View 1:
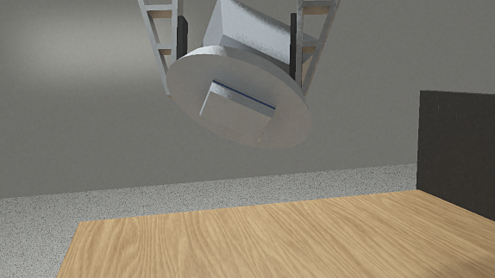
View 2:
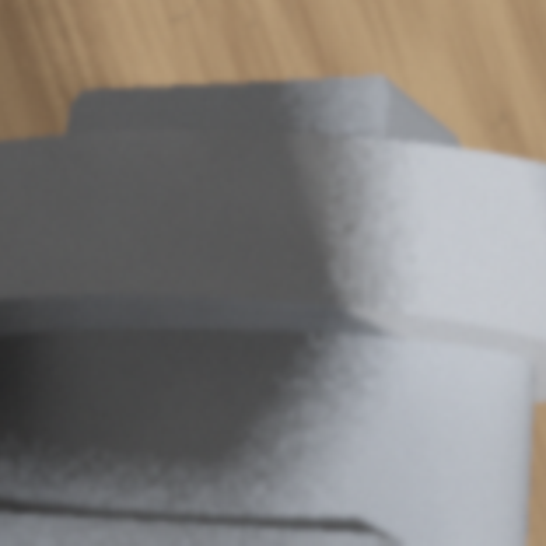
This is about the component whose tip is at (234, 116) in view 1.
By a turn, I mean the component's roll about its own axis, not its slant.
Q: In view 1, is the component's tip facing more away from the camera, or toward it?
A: Toward

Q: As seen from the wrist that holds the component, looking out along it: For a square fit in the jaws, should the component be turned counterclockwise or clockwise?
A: Clockwise

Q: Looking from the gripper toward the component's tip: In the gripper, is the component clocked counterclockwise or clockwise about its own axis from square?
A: Counterclockwise
